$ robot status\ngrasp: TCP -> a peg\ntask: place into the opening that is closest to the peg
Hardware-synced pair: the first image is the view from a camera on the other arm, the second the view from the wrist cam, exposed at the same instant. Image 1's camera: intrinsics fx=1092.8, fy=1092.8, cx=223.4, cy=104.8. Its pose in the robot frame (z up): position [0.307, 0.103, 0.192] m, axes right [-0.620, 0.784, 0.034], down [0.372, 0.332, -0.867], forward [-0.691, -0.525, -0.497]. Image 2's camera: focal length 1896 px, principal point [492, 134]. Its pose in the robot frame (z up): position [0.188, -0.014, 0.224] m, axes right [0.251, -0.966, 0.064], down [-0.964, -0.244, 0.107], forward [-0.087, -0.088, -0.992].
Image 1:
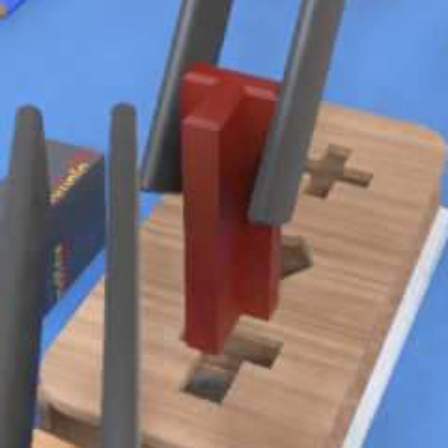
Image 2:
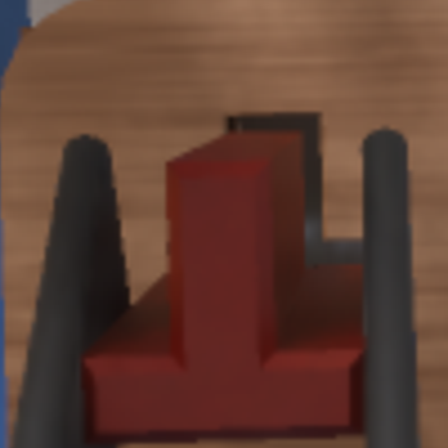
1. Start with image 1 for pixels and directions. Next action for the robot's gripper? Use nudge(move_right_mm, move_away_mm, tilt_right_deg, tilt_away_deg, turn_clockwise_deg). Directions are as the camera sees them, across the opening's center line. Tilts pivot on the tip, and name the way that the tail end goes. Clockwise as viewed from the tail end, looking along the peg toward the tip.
nudge(-0.1, 0.0, 0, 0, 0)
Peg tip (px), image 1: [219, 324]
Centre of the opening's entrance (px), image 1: [219, 360]
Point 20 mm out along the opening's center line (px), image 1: [219, 297]
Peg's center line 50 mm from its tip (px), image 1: [221, 143]
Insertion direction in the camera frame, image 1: [0.00, 0.83, 0.56]
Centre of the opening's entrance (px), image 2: [275, 220]
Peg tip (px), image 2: [268, 229]
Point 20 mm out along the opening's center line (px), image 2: [265, 236]
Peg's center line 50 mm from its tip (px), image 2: [232, 284]
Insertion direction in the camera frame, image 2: [-0.06, -0.03, 1.00]
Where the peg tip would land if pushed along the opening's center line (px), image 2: [274, 220]
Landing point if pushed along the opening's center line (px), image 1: [219, 360]
